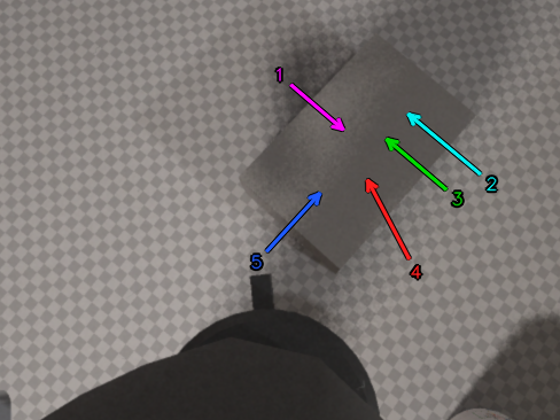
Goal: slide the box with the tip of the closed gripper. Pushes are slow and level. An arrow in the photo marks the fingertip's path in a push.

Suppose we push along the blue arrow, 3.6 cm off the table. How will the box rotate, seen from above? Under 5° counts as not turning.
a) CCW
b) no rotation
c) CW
b
